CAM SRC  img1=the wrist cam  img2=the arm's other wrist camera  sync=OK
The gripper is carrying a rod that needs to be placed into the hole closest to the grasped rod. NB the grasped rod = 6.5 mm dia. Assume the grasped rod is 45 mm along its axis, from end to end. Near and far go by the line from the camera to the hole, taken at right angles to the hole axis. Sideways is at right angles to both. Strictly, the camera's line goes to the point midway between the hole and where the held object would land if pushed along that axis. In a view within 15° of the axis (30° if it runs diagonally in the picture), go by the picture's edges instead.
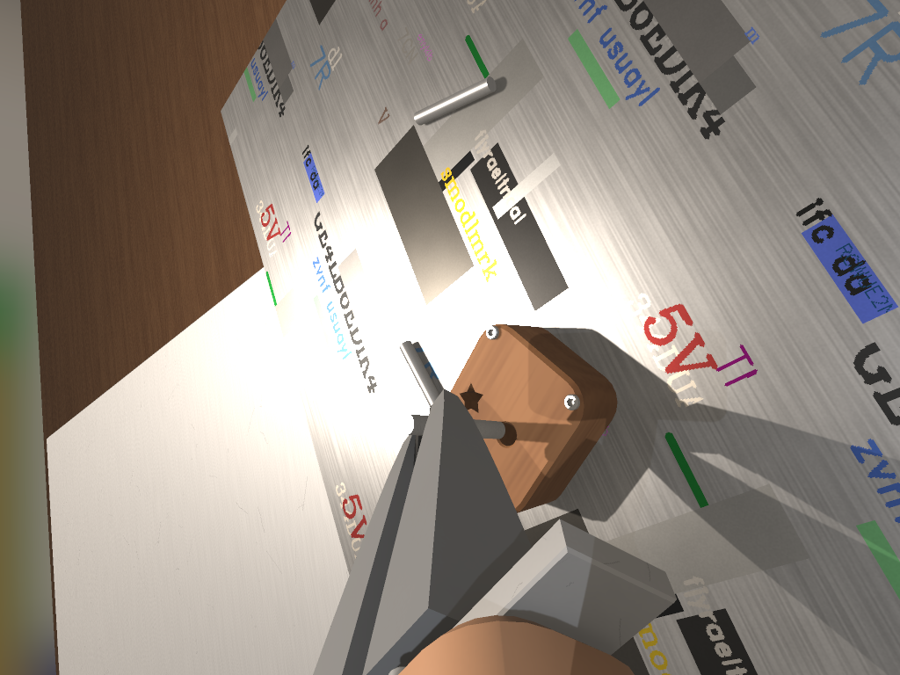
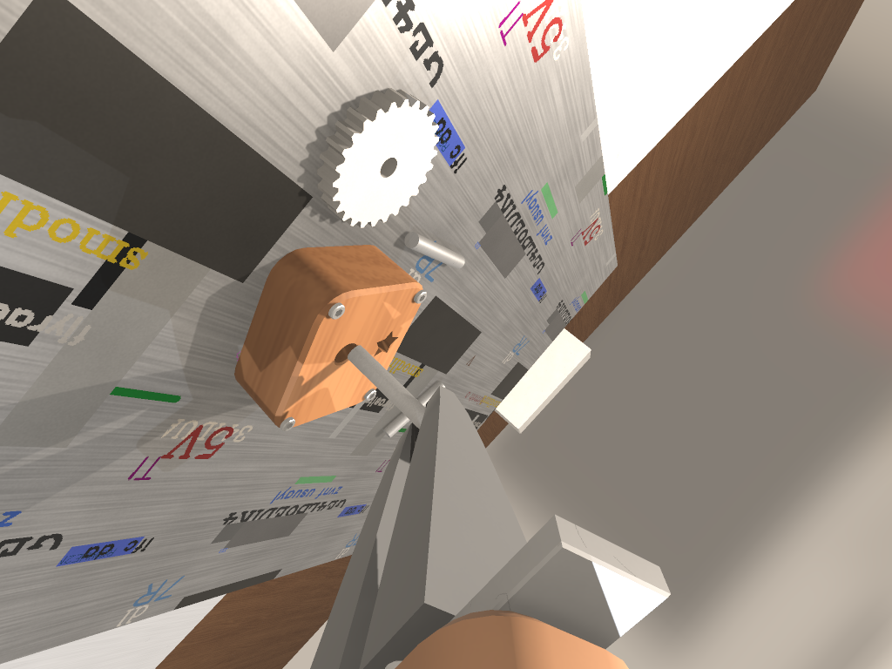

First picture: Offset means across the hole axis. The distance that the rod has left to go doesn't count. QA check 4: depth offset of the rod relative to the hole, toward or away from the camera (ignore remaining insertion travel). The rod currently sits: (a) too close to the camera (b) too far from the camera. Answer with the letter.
b
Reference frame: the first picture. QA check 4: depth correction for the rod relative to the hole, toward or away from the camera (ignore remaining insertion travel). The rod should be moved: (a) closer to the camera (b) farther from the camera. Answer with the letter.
a
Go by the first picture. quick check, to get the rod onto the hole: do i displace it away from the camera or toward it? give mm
toward the camera, 3 mm
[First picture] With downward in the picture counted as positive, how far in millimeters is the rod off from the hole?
-2 mm
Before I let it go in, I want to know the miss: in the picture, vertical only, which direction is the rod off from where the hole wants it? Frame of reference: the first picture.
Up
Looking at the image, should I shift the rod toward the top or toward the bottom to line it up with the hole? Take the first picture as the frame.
Shift it toward the bottom of the image.
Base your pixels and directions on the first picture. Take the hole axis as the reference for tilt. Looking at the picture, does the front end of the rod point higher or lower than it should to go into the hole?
lower
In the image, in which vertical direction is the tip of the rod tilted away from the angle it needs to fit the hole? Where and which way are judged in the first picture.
Down
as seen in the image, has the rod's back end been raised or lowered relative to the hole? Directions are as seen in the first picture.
it's been raised.
